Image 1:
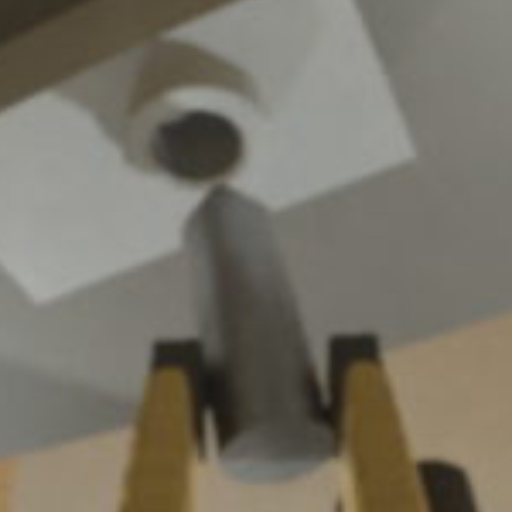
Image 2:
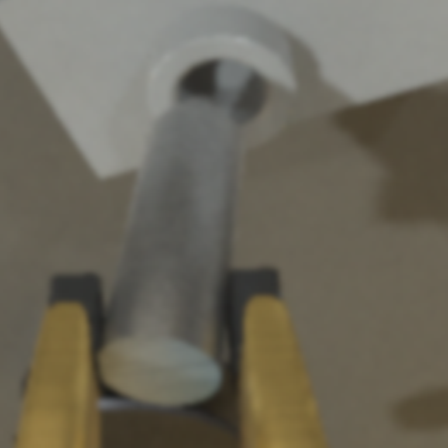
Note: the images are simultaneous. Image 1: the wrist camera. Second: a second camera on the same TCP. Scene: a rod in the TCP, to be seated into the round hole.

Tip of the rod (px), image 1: (220, 195)
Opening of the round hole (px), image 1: (197, 150)
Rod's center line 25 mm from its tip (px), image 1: (239, 280)
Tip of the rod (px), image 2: (201, 106)
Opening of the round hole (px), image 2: (221, 99)
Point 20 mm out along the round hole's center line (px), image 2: (222, 162)
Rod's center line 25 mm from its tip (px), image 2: (187, 193)
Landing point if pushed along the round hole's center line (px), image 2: (202, 79)
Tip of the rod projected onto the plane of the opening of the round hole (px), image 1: (218, 168)
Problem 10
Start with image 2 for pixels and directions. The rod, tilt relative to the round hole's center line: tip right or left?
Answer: Right
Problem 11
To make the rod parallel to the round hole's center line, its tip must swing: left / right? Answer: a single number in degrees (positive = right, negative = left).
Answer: -5
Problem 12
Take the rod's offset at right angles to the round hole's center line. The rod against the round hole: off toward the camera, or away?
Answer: toward the camera
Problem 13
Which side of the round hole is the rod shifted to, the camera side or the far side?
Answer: The camera side, 5 mm.
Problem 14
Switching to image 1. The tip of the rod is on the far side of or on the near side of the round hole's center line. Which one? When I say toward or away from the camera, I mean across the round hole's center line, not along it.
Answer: Far side
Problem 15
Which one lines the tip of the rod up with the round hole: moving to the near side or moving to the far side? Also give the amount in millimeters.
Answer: 5 mm to the near side
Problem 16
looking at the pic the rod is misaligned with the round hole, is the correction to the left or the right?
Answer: to the left
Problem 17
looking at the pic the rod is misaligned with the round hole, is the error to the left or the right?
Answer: to the right
